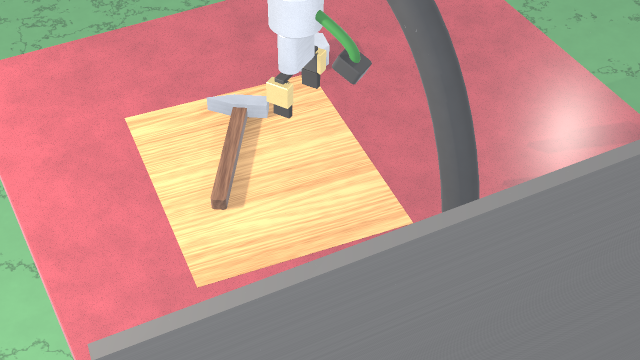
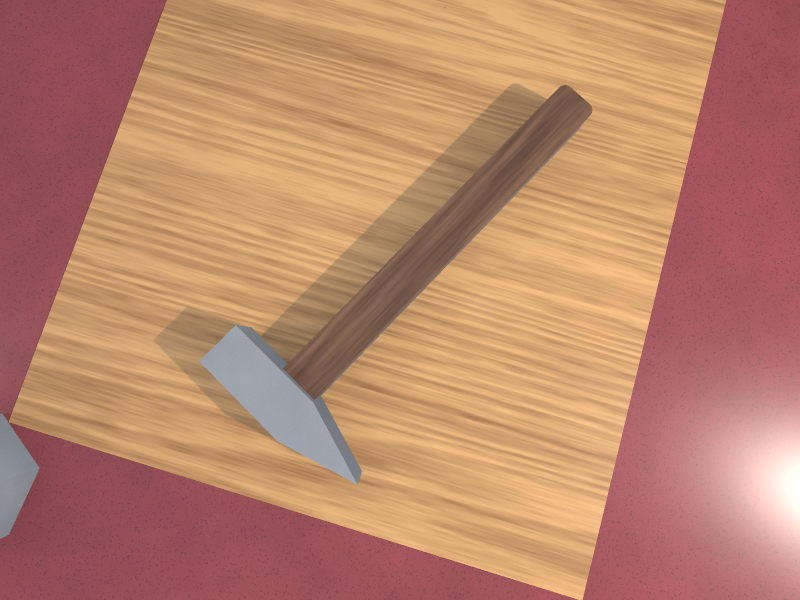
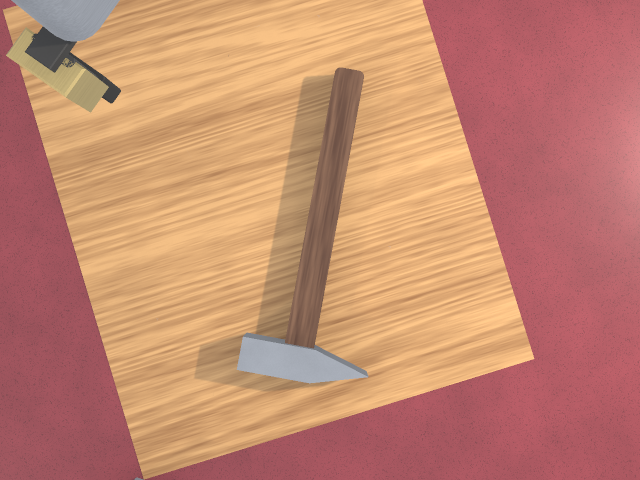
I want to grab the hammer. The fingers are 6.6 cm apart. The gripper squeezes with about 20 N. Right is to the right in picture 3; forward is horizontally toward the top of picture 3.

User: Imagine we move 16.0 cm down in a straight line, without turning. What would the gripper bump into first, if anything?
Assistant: Nothing
